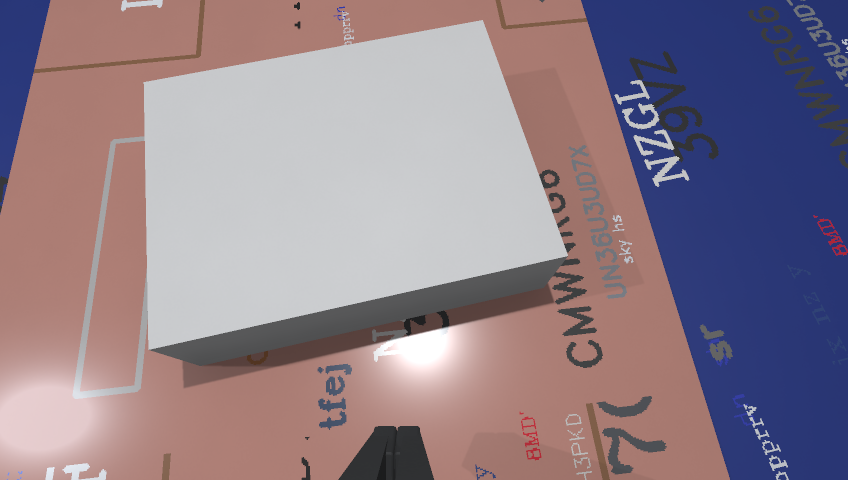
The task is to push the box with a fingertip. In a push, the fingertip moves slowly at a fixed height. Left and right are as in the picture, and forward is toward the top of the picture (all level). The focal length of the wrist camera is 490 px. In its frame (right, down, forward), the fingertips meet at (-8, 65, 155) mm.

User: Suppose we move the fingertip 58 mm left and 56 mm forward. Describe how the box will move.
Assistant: It slides, and turns clockwise by about 20° (seen from above).

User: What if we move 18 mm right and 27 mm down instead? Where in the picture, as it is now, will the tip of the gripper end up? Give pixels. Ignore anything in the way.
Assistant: (450, 444)

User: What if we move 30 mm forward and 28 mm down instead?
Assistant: (403, 360)

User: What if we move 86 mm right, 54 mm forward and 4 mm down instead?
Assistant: (637, 284)

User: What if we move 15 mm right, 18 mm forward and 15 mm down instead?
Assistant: (442, 389)
